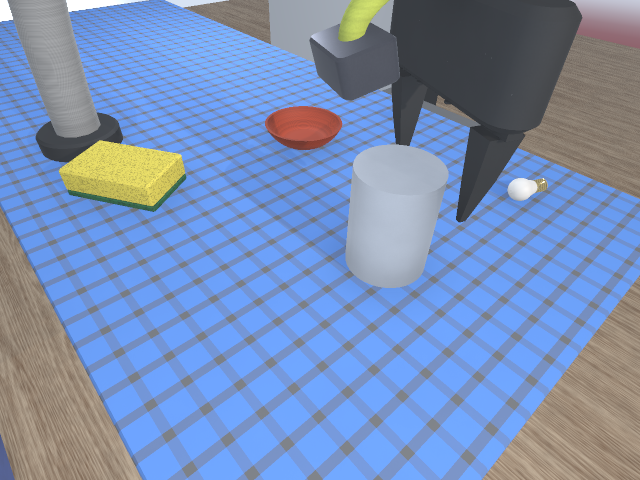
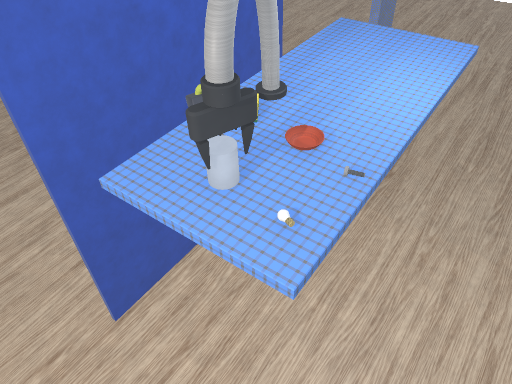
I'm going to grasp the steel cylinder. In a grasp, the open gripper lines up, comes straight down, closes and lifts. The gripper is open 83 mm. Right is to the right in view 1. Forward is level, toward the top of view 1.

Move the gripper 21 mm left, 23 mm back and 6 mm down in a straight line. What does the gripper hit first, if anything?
The steel cylinder
